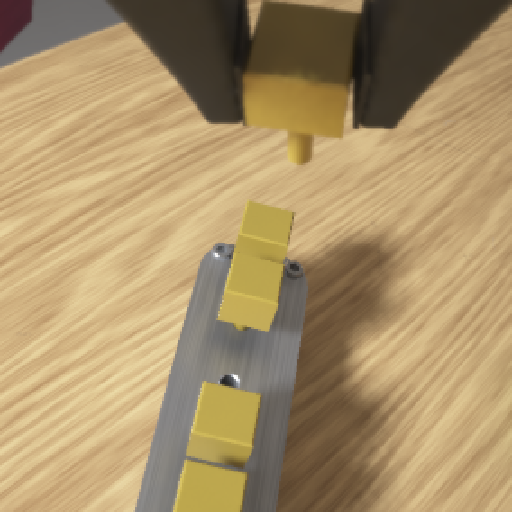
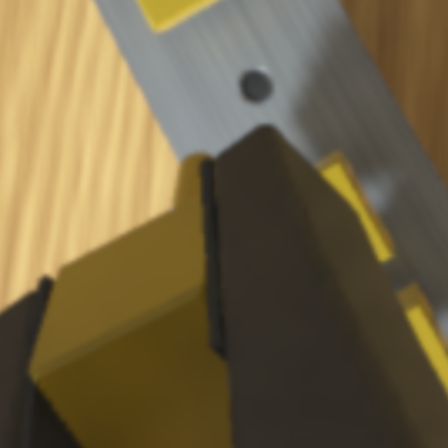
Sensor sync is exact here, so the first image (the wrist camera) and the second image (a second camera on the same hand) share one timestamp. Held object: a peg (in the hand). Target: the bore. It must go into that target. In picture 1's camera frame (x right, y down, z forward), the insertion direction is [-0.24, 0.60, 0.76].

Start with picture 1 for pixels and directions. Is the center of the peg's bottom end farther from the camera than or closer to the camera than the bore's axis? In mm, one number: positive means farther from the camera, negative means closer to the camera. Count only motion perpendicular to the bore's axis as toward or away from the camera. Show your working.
Leading end at (300, 154), bore at (229, 382)
Gap along the axis ≈ 86.0 mm
Pushed straight in, it lands at (223, 393)
Its miss has a component of 11.6 px closer to the camera
Scale that way ≈ 3.14 px/mm
Offset = 11.6 / 3.14 = 3.7 mm
Answer: -3.7

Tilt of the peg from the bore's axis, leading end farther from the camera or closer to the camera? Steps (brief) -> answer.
If it were straight, the peg would be seen about 51° from end-on
It's seen about 30° from end-on
Its rear end leans 51 - 30 = 21° closer to the camera, so its leading end points farther from the camera
Answer: farther

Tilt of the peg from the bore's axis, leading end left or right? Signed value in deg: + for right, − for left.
8
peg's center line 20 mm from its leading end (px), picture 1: (302, 90)
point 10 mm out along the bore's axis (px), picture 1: (235, 363)
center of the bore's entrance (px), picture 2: (255, 85)
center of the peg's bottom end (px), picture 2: (201, 173)
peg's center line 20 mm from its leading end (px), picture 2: (182, 305)
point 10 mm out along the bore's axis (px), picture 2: (250, 89)
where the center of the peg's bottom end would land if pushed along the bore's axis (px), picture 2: (262, 109)
